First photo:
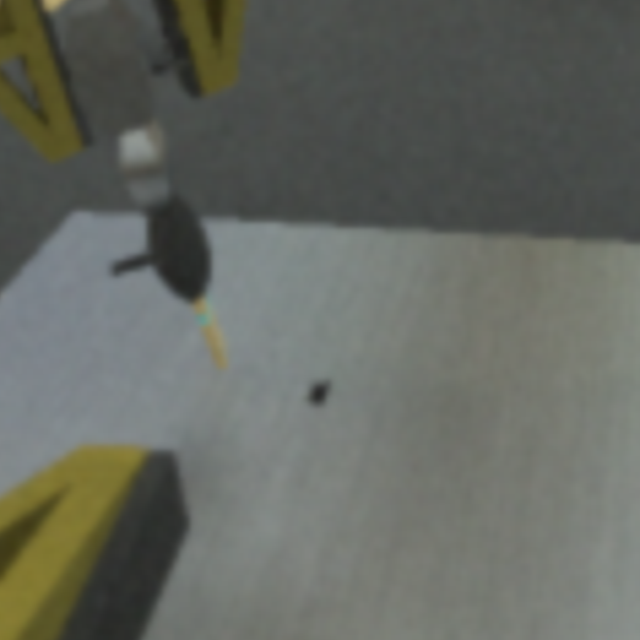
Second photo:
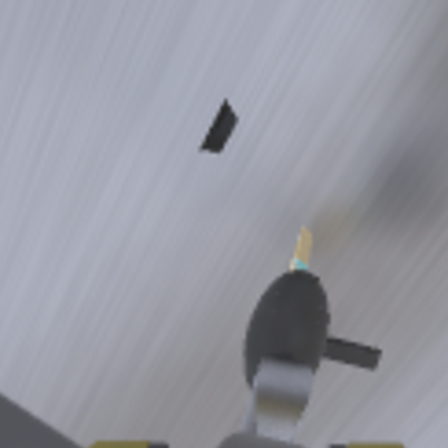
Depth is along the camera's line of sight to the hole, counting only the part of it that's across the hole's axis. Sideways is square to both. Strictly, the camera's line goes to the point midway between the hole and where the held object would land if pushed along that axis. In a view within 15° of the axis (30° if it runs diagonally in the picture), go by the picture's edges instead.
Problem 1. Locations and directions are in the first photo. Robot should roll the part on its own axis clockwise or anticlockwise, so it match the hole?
clockwise
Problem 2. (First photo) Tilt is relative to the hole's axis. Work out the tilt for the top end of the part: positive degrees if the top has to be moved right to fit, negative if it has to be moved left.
+16°
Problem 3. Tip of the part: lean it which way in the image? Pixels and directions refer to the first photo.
Left
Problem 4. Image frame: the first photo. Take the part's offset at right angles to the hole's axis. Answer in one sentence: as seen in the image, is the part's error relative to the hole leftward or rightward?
Its error is leftward.
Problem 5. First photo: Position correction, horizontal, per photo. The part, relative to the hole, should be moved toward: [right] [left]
Right
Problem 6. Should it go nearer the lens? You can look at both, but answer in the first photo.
Yes
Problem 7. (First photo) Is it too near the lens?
No
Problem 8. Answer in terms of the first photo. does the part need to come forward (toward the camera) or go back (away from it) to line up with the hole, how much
forward, 10.1 mm
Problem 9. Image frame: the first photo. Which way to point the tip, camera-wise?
Toward the camera.
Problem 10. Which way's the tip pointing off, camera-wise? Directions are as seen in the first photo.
Away from the camera.
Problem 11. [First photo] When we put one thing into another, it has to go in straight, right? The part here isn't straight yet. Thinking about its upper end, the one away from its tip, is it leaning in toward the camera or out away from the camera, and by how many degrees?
In toward the camera, 6 degrees.
